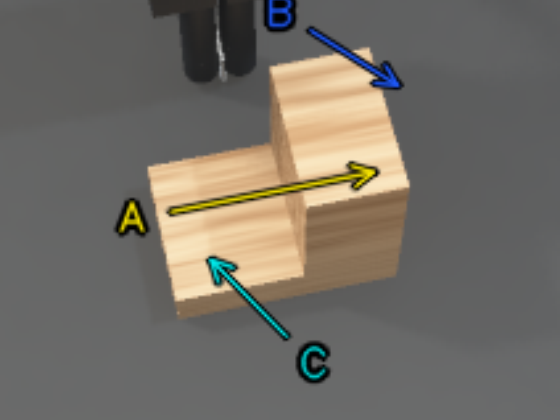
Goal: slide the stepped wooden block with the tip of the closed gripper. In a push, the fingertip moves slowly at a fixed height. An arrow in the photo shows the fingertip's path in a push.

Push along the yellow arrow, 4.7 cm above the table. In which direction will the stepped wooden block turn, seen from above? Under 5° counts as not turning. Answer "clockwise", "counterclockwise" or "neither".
counterclockwise
